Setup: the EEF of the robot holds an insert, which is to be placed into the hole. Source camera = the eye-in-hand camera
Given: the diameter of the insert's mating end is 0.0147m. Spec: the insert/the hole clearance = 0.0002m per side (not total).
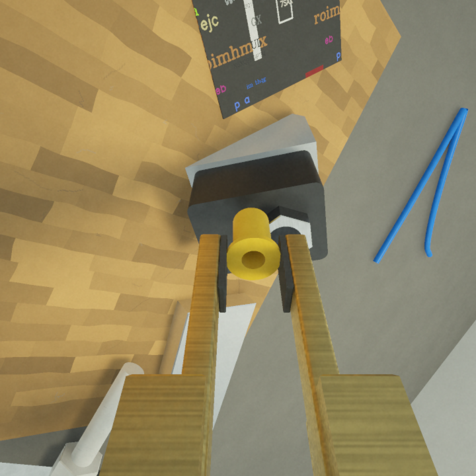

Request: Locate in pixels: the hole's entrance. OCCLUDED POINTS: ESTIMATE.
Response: (284, 240)

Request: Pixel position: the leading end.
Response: (250, 222)

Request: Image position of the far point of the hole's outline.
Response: (285, 253)

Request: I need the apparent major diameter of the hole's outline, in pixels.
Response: 35 px

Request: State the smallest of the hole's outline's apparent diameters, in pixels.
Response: 26 px

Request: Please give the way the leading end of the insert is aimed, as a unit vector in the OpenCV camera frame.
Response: [-0.01, -0.60, 0.80]

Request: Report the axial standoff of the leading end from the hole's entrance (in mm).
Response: 1.3 mm

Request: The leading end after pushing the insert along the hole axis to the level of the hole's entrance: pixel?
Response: (250, 221)

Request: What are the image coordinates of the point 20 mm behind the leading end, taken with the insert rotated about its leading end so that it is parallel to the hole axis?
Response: (252, 255)

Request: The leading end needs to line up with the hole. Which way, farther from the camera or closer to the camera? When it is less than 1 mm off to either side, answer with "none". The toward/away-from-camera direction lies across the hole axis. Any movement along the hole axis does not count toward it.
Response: Farther

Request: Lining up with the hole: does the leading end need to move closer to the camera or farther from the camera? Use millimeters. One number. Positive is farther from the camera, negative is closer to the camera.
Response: 12.4

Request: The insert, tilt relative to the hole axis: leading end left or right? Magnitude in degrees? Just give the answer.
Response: Left, 1°

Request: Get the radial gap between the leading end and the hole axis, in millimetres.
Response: 18.1 mm
